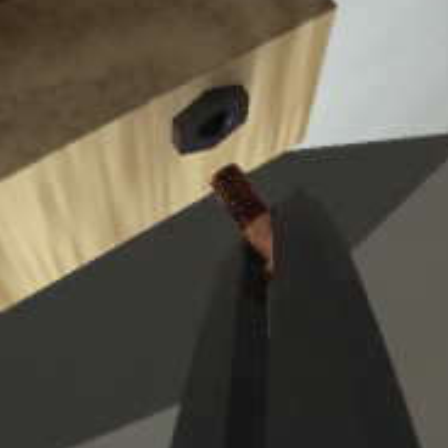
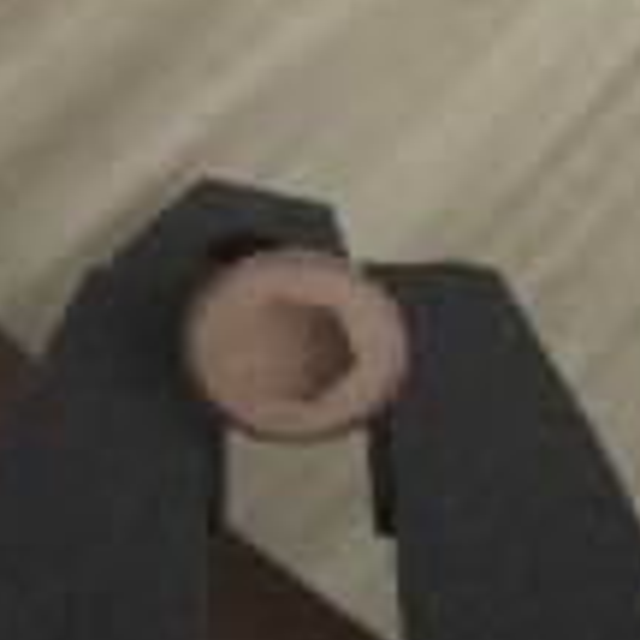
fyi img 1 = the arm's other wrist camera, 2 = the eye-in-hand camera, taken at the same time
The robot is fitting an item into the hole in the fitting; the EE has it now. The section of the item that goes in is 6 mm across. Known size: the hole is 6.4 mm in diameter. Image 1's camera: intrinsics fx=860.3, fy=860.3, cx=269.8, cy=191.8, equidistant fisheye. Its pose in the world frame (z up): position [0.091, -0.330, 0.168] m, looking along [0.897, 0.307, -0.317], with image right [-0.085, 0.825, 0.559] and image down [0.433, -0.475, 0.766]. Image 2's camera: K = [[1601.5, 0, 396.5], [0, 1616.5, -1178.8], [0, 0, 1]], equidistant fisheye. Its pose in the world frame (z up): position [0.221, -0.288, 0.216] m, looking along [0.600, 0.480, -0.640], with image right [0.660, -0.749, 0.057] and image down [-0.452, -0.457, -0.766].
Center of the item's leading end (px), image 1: [223, 174]
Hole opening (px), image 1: [215, 126]
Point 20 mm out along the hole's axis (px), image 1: [282, 219]
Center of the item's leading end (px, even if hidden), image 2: [296, 318]
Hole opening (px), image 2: [241, 288]
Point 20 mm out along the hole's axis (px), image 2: [230, 301]
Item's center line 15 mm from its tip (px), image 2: [295, 336]
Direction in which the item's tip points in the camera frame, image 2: [-0.05, 0.76, 0.65]
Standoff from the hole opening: 8.0 mm
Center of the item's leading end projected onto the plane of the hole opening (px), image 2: [295, 311]
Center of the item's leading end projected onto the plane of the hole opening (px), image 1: [198, 138]
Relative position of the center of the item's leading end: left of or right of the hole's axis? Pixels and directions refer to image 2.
Right
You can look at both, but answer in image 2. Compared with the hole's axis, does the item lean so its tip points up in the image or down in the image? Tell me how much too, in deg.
Up, 1 deg
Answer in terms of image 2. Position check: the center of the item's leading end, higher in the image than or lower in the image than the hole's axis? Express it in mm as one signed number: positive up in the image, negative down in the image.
-1.4
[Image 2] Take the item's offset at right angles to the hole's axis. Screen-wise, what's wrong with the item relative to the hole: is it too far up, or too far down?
It's too far down on the screen.
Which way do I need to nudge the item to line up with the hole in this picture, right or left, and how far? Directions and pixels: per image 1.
Right, 3.5 mm
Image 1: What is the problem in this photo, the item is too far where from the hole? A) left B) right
A
